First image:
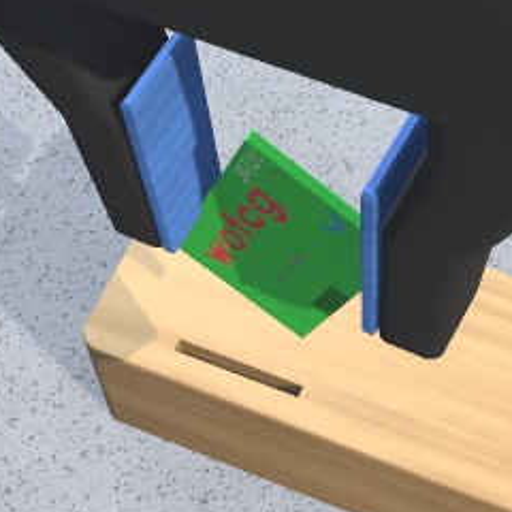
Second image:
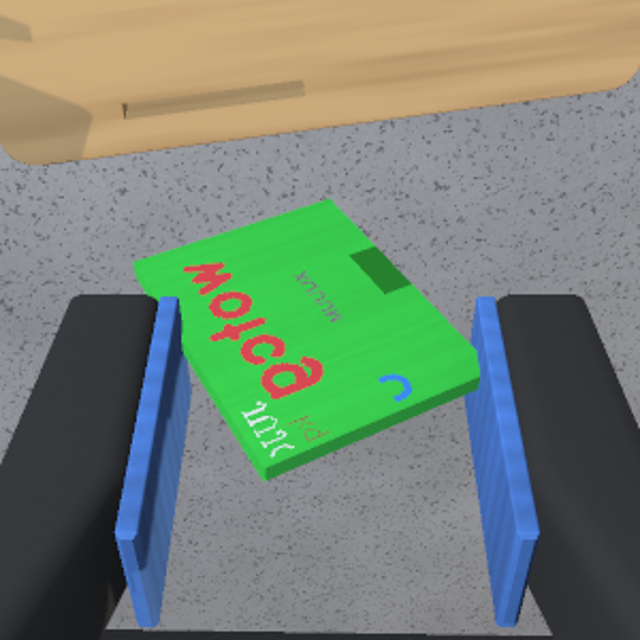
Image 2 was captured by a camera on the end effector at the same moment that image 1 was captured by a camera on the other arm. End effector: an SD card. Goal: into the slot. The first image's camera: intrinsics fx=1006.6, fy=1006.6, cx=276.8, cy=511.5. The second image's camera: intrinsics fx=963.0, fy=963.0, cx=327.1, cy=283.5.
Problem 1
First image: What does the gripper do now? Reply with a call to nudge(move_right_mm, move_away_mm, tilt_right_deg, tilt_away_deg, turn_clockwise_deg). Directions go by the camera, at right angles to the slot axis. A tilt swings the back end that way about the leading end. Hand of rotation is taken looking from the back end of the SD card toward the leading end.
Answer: nudge(-1.5, 1.7, -20, 12, -5)
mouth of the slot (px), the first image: [238, 368]
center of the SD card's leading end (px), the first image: [242, 288]
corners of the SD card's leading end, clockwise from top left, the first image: [180, 235], [308, 328], [301, 339], [173, 245]
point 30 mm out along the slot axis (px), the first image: [231, 274]
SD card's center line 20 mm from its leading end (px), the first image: [290, 234]
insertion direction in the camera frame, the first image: [0.00, 0.34, 0.94]
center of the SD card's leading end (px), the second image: [235, 235]
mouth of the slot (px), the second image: [213, 99]
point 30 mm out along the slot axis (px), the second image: [215, 239]
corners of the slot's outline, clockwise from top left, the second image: [121, 103], [302, 79], [304, 96], [125, 119]
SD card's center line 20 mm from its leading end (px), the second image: [320, 343]
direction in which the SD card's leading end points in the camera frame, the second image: [-0.48, -0.56, 0.67]
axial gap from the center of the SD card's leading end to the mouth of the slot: 28.8 mm
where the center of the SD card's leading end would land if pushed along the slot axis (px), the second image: [230, 103]
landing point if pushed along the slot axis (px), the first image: [247, 375]
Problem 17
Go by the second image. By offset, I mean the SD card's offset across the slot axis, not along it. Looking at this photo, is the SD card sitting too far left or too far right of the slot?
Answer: It's sitting too far right.
